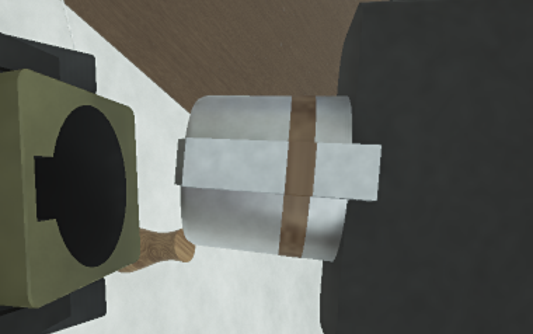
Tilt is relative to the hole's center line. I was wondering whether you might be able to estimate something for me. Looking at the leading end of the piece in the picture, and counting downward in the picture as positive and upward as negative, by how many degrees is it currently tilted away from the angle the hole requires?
-7°
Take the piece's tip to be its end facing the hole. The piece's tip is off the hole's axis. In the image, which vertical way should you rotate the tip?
Down
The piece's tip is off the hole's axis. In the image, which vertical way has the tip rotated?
Up
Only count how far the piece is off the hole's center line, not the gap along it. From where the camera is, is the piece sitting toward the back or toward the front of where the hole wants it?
back
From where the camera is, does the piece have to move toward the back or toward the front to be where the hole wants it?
front
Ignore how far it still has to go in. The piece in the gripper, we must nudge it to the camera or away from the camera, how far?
To the camera, 8.0 mm.
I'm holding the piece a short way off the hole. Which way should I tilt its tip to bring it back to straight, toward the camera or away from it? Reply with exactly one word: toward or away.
away
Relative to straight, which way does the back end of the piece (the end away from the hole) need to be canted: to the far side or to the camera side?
Camera side
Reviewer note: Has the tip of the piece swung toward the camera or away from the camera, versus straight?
The tip has swung 4° toward the camera.
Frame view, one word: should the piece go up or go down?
down
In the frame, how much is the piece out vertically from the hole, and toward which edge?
2.1 mm, toward the top edge
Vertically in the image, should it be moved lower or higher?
Lower
